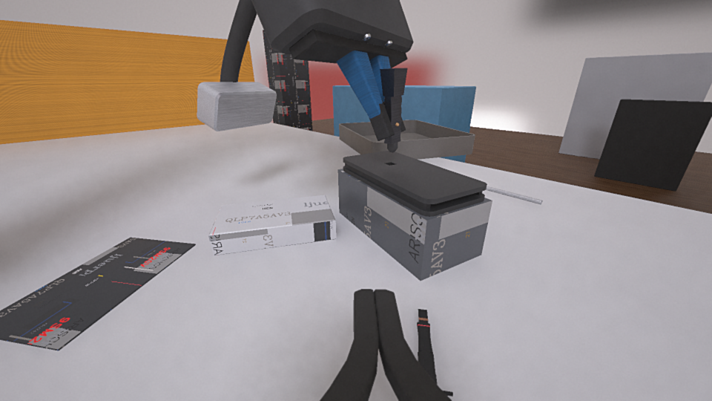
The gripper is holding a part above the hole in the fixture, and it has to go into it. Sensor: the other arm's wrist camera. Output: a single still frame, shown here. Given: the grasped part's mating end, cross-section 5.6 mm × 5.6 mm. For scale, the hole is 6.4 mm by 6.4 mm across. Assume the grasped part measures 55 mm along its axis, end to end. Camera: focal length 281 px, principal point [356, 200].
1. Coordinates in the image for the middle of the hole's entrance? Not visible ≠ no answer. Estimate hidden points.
[390, 163]

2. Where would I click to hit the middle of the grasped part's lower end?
[392, 151]

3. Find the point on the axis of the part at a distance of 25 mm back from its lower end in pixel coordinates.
[392, 116]

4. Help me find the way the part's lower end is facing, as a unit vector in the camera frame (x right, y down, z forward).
[0.04, 0.90, 0.44]

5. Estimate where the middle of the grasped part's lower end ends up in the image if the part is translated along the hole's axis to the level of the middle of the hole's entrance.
[391, 164]

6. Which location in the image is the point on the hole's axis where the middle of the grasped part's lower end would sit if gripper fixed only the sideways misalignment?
[391, 151]

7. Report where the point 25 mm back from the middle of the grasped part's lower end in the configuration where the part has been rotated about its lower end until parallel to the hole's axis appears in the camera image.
[394, 116]

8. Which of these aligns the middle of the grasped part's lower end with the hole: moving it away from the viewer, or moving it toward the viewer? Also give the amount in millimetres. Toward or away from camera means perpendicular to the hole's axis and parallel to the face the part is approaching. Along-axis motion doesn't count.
Hard to tell from this view: probably between 2 mm toward and 10 mm away. A closer look or another angle would help.

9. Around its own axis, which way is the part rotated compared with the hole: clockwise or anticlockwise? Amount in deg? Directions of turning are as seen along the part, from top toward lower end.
Unclear from this view: somewhere between 9.0° clockwise and 51.0° anticlockwise. I'd look again from closer, or from another side.

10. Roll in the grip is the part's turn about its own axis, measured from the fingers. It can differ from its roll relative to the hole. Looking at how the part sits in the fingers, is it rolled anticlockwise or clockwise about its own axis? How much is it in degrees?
Can't tell exactly from this view: probably between 58.0° clockwise and 3.0° anticlockwise. A closer look or another angle would help.
